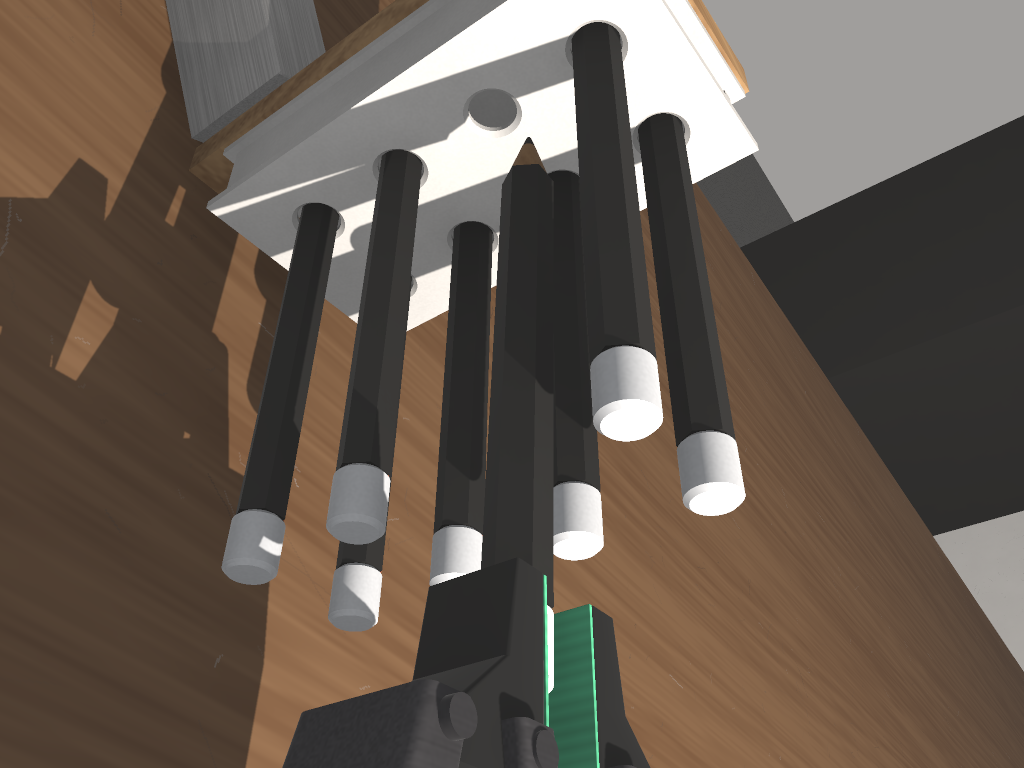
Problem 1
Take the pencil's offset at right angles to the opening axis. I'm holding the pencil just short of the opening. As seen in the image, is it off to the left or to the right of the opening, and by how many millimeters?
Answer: To the right, 8.2 mm
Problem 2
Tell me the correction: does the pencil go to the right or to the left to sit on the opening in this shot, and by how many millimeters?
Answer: To the left, 8.2 millimeters
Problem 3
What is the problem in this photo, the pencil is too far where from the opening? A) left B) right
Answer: B
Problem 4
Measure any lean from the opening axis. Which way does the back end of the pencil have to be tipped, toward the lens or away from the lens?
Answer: Away from the lens
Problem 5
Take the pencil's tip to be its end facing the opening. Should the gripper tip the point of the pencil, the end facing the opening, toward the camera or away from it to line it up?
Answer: Toward the camera
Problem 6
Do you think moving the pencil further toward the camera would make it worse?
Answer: Yes
